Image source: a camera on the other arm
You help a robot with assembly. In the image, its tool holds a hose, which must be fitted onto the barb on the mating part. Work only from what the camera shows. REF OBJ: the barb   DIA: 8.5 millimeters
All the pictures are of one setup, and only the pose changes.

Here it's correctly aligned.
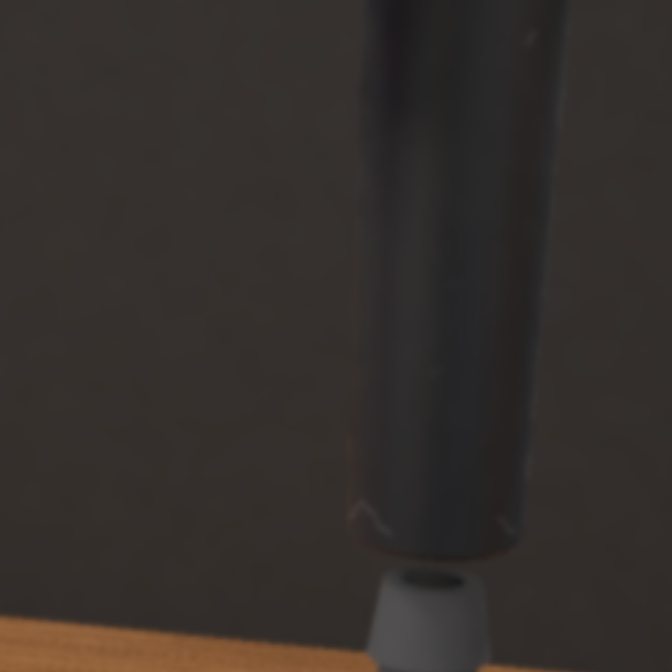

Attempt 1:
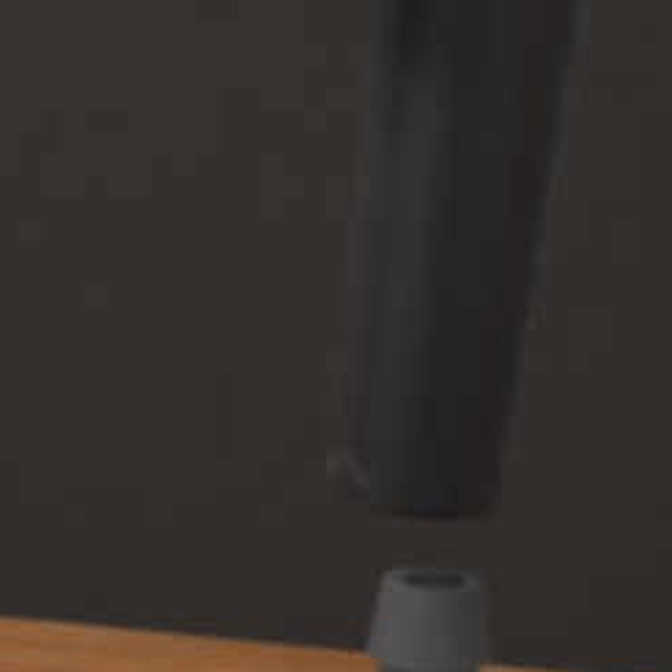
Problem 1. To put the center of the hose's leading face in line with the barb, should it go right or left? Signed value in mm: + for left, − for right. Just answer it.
-2

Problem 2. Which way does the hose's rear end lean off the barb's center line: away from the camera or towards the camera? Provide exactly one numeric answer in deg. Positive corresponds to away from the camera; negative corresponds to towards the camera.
-1

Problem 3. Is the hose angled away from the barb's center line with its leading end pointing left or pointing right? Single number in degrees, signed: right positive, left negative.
-5
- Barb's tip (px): (433, 580)

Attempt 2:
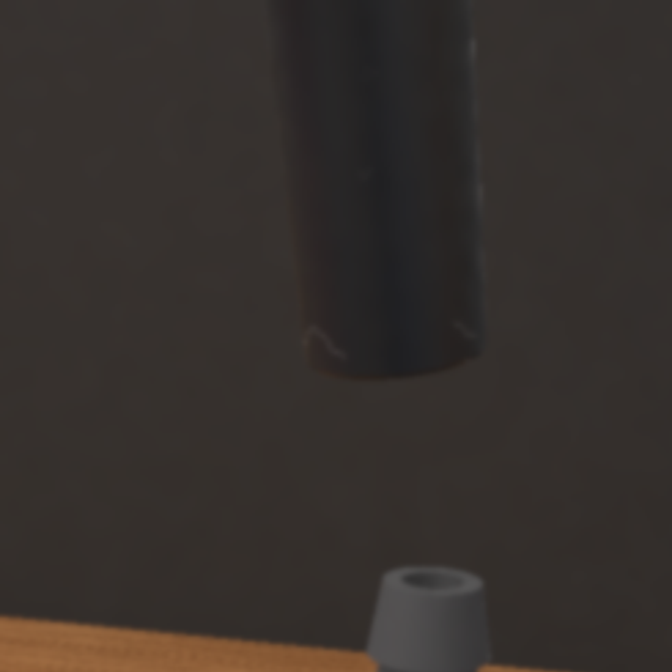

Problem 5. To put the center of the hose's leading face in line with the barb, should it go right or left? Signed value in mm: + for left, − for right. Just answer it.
-3

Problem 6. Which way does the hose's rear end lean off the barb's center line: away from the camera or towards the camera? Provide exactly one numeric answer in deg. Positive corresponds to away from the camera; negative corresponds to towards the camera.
-7

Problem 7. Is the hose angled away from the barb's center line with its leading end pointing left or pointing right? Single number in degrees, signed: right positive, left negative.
8
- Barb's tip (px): (433, 580)

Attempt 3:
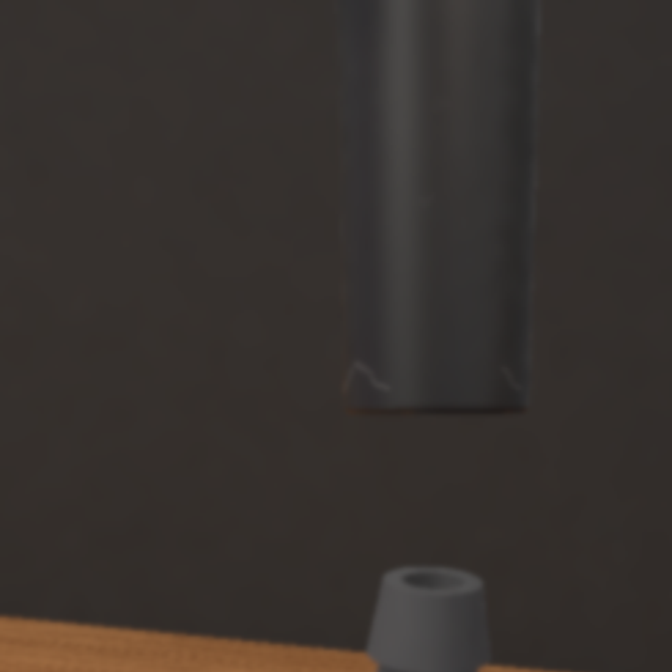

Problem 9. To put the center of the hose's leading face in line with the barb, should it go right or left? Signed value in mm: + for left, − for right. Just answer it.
0

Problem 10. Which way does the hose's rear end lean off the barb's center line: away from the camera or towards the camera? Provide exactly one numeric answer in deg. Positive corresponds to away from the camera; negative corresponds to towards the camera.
10

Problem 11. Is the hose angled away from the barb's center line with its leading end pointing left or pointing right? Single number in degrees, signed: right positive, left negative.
3
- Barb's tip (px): (433, 580)

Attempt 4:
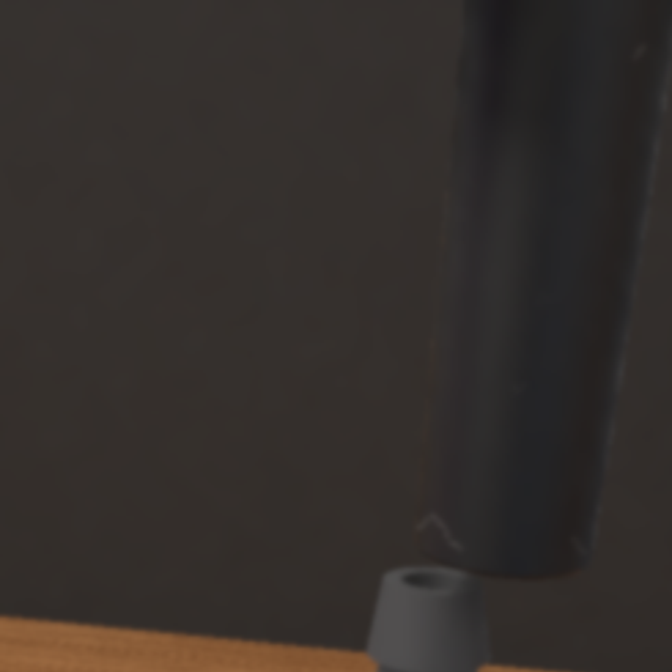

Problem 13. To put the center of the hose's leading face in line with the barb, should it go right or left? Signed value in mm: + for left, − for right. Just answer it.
4

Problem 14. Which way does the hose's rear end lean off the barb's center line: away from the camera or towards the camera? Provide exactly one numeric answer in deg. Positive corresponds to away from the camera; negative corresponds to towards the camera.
-1

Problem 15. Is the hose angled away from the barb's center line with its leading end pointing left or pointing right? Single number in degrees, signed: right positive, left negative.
-2
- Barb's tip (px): (433, 580)

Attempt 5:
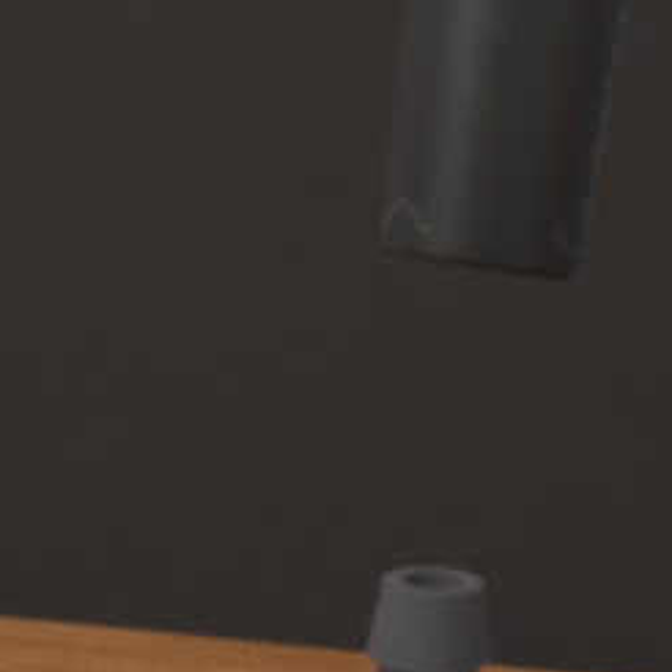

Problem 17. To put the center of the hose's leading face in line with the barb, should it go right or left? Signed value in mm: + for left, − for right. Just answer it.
2

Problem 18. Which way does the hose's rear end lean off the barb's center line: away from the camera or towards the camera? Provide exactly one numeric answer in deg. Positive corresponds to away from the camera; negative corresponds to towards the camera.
5

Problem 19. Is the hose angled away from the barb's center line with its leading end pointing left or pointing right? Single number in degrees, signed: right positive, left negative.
-5
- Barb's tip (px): (433, 580)

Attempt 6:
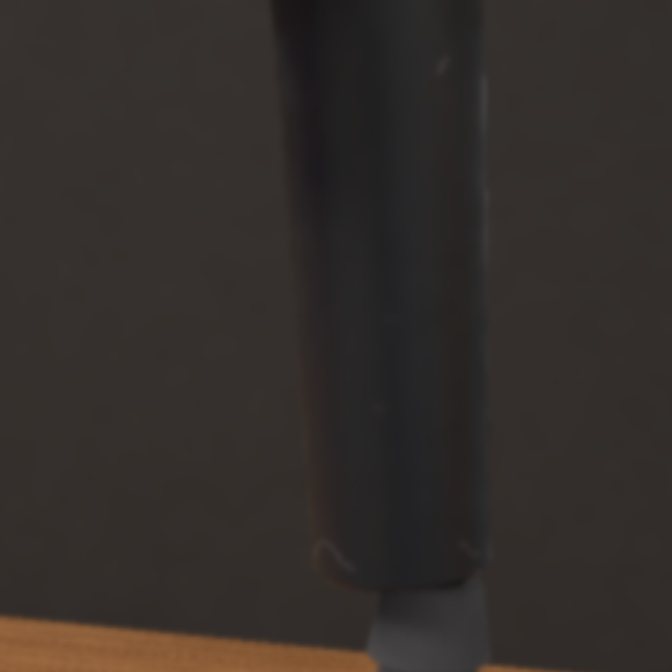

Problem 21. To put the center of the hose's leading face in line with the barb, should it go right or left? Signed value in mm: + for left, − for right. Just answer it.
-2

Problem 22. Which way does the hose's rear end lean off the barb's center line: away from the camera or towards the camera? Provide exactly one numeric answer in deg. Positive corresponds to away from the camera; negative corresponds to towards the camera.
-2

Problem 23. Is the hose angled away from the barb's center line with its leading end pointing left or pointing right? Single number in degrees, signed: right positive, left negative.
5
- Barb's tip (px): (433, 580)

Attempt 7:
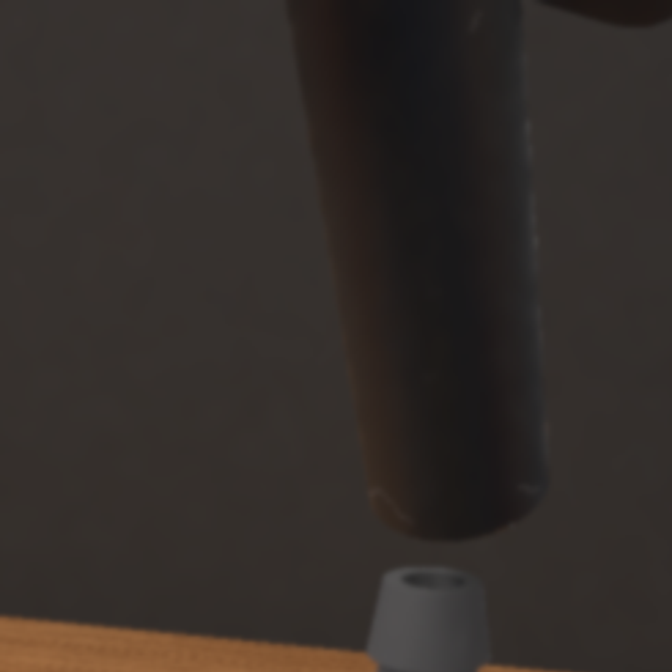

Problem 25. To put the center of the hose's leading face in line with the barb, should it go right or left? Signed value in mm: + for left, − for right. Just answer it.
1

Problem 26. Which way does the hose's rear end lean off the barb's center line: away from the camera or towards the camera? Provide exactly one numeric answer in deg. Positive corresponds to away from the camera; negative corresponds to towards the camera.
-21

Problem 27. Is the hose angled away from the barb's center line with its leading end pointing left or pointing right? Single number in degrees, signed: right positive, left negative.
9
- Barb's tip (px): (433, 580)
